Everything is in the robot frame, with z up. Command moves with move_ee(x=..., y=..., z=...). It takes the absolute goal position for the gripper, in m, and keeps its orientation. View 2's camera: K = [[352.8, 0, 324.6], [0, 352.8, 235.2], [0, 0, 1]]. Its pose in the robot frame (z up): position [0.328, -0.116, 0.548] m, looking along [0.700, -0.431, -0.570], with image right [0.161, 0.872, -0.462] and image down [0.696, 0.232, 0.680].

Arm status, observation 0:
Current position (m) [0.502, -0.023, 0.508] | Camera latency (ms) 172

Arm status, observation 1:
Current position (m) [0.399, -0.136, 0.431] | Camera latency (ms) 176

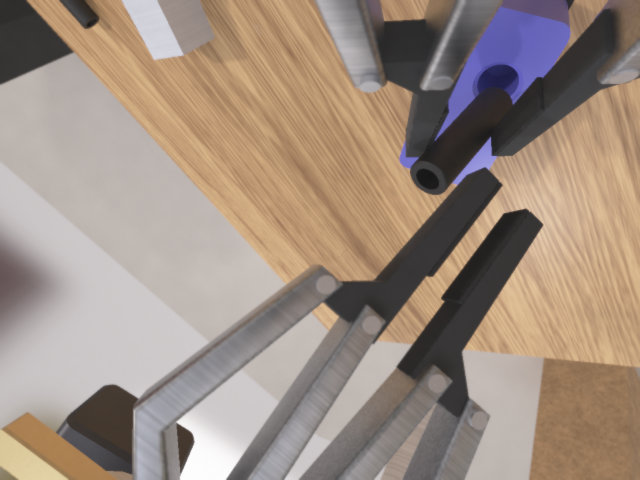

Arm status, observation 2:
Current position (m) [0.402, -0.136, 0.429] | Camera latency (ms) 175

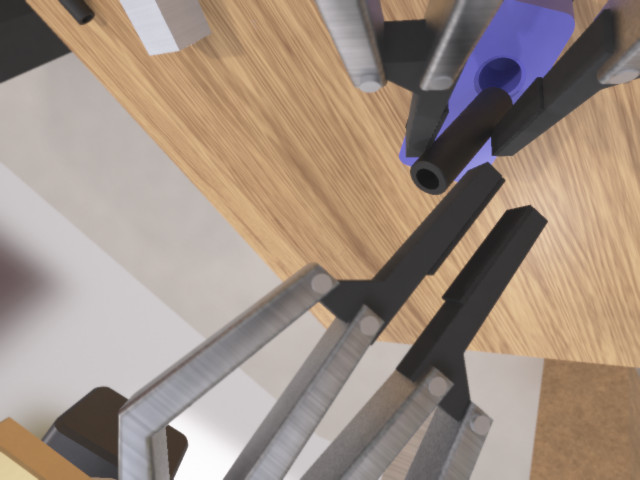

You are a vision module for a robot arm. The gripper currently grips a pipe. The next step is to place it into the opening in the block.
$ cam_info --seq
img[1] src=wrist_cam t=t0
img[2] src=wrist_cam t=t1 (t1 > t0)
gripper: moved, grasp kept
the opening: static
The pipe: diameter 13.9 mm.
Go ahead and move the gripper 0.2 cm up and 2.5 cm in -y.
move_ee(x=0.402, y=-0.161, z=0.431)
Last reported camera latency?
175 ms
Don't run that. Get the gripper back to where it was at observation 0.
move_ee(x=0.502, y=-0.023, z=0.508)
